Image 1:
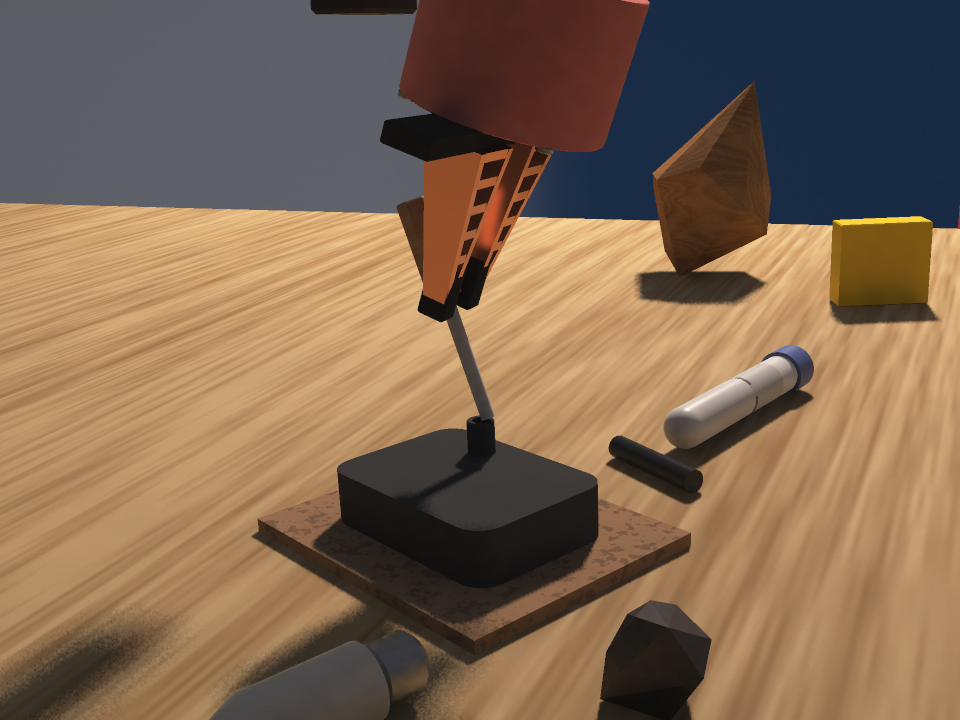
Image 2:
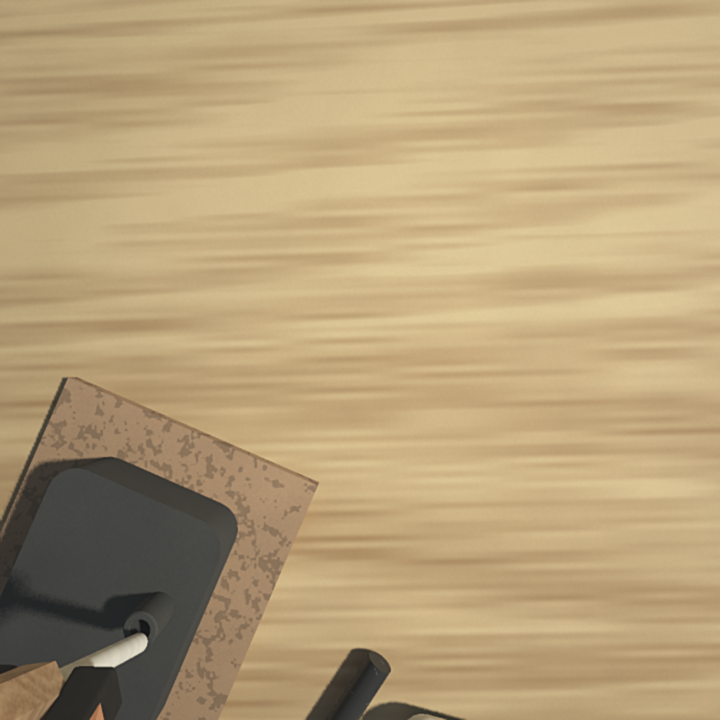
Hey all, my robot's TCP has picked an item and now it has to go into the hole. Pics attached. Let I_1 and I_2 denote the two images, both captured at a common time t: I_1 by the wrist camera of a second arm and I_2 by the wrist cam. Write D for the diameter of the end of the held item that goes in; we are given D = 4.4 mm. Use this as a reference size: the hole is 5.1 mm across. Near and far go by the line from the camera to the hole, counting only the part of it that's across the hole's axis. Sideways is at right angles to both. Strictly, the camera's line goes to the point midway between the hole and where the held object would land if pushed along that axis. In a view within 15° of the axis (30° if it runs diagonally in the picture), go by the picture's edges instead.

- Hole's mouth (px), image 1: (480, 419)
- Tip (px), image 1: (488, 417)
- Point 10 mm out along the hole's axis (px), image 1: (478, 388)
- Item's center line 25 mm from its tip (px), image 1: (461, 340)
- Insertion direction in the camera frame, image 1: [0.05, 0.96, 0.28]
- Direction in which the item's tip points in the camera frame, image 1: [0.33, 0.94, 0.11]
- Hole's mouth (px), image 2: (139, 630)
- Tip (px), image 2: (138, 643)
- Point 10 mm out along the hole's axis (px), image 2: (118, 654)
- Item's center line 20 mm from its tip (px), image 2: (96, 664)
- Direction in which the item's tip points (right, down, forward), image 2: [-0.01, 0.35, 0.94]
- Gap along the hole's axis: 0.9 mm
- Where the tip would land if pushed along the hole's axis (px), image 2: (139, 641)
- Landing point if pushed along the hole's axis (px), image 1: (488, 420)
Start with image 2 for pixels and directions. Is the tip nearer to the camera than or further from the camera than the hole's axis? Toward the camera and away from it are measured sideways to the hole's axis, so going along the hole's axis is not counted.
Further
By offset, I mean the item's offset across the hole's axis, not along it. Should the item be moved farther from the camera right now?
No
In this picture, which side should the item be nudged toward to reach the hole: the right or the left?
It should be nudged toward the left.
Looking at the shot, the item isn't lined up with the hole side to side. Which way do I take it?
Left
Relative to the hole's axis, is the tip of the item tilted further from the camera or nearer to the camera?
Further
